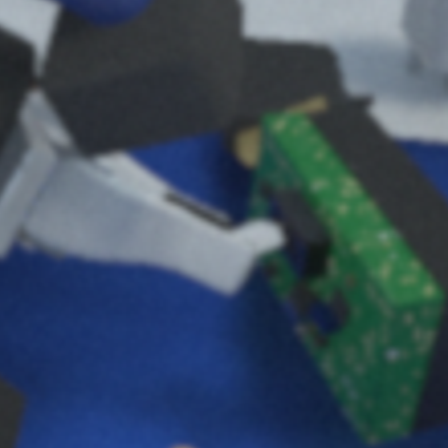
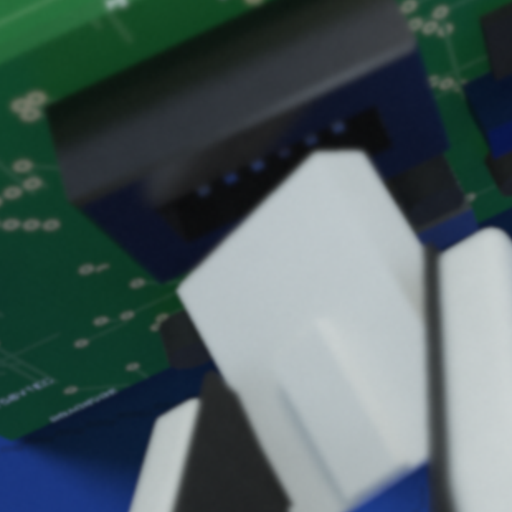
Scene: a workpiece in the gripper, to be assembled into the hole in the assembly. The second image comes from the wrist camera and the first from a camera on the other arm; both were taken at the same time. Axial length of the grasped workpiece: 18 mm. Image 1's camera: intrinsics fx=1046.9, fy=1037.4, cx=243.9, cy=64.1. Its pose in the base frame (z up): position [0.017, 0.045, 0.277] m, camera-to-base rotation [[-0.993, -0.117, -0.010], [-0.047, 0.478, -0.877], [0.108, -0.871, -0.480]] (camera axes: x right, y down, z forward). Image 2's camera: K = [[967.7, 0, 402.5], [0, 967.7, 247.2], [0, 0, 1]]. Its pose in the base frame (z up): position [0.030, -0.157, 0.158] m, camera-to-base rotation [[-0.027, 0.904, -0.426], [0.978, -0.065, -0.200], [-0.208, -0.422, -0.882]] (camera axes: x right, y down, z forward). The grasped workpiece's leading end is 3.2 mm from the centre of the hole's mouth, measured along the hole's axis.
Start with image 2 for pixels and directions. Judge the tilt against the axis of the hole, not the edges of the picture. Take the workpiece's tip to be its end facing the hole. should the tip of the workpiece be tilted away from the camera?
yes

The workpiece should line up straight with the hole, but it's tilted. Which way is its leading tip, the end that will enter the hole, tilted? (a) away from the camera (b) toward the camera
b

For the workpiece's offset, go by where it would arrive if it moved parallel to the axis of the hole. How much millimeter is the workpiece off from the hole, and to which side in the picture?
1.8 mm to the left

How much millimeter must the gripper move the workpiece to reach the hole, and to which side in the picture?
1.8 mm to the right

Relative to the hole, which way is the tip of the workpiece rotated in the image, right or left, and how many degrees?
Left, 9 degrees

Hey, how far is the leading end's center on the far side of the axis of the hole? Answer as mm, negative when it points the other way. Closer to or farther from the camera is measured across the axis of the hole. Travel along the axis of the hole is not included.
-0.5

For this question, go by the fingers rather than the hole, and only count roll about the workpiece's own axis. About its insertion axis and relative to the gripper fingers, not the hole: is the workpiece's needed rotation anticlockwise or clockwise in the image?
clockwise

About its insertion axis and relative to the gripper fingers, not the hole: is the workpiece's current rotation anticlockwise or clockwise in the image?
anticlockwise

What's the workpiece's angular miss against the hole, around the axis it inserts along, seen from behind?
33 degrees counterclockwise

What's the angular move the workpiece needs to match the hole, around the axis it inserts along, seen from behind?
33 degrees clockwise
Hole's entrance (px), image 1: (283, 235)
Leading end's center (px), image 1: (270, 230)
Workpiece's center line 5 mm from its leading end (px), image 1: (254, 238)
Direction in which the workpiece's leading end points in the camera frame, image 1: [0.88, -0.35, 0.32]
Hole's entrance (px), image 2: (278, 176)
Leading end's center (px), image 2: (264, 220)
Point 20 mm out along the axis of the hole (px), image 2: (386, 446)
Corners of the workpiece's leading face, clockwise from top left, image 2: (175, 287), (315, 149), (360, 148), (222, 278)
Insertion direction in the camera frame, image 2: [-0.37, -0.80, 0.47]
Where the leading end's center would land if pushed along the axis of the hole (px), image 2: (250, 182)
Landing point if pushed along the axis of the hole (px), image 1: (281, 229)

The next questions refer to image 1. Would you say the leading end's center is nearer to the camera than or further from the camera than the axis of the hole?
Further

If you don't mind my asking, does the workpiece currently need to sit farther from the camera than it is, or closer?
closer

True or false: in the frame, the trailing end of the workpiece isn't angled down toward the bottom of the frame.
False

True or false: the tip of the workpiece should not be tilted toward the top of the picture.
True

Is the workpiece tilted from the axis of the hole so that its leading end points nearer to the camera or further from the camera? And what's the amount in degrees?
4° nearer
